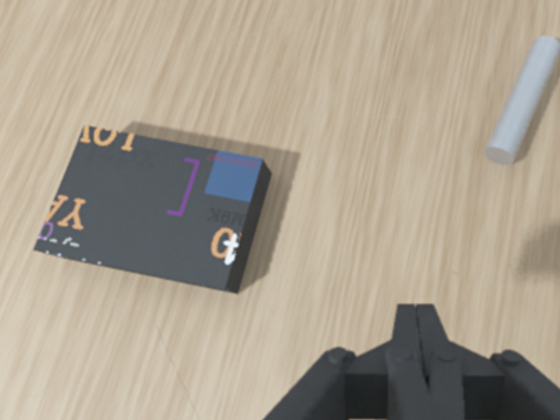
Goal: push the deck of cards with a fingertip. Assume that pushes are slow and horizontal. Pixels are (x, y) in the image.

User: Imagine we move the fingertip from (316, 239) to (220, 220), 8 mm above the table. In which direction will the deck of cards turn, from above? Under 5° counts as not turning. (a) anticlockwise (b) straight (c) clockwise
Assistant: b
